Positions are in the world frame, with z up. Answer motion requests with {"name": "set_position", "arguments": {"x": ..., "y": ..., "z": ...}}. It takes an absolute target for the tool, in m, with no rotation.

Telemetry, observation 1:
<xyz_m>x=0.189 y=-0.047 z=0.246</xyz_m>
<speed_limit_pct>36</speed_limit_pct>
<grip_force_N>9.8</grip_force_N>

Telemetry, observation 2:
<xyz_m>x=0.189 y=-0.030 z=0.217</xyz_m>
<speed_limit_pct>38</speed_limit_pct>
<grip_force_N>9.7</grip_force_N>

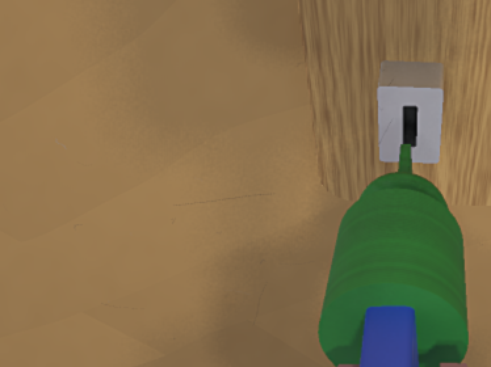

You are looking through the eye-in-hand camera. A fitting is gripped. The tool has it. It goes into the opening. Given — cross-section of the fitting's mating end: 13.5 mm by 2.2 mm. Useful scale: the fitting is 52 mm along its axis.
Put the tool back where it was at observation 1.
{"name": "set_position", "arguments": {"x": 0.189, "y": -0.047, "z": 0.246}}
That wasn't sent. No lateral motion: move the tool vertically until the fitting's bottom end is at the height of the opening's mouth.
{"name": "set_position", "arguments": {"x": 0.189, "y": -0.030, "z": 0.194}}
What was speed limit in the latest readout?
38%
